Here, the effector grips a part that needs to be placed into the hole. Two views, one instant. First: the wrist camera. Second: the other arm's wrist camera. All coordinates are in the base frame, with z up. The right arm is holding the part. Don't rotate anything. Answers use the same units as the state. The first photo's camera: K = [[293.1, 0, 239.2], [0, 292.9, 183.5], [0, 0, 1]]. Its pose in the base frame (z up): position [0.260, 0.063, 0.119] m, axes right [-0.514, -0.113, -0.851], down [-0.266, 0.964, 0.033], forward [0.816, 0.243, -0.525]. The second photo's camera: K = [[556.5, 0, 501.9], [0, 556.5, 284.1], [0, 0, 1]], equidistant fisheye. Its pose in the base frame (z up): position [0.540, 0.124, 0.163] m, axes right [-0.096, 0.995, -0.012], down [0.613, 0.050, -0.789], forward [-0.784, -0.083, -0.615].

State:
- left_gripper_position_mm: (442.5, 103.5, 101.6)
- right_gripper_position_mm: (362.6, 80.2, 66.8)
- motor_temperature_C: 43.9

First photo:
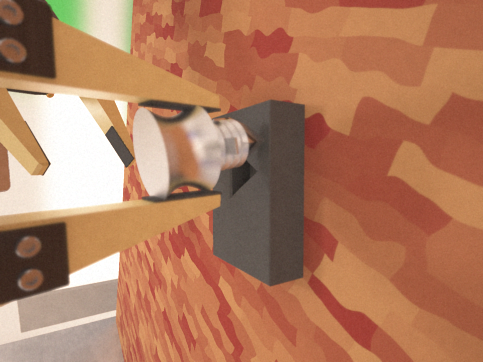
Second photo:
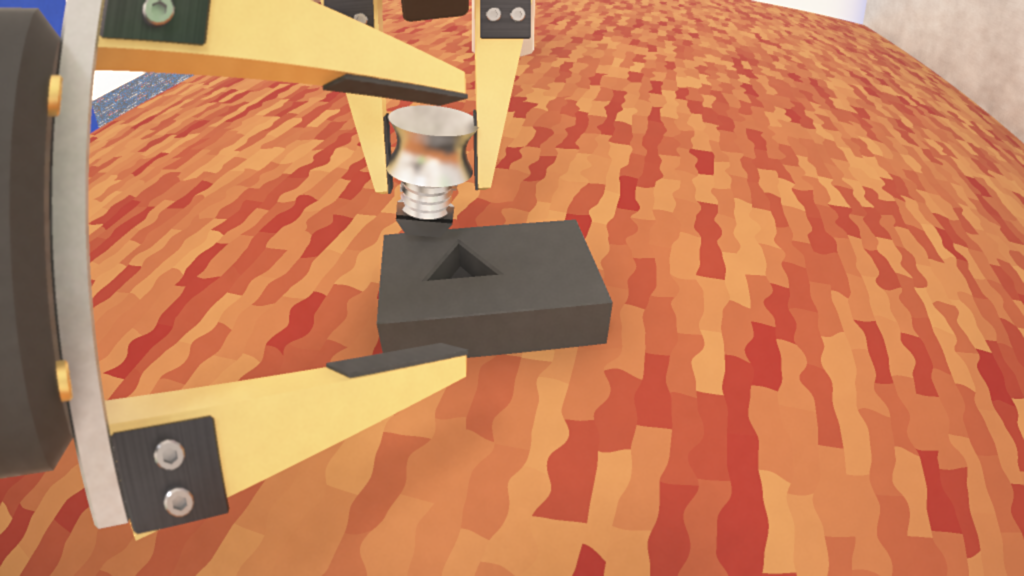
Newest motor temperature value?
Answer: 43.9 C
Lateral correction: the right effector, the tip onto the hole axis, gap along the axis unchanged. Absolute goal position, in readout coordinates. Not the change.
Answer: (378.0, 97.3, 66.8)
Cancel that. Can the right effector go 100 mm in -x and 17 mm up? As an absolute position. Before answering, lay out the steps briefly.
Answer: Now at (362.6, 80.2, 66.8)
Move by (-100.0, 0.0, 17.0)
x: 362.6 - 100.0 = 262.6
y: 80.2 + 0.0 = 80.2
z: 66.8 + 17.0 = 83.8
Answer: (262.6, 80.2, 83.8)
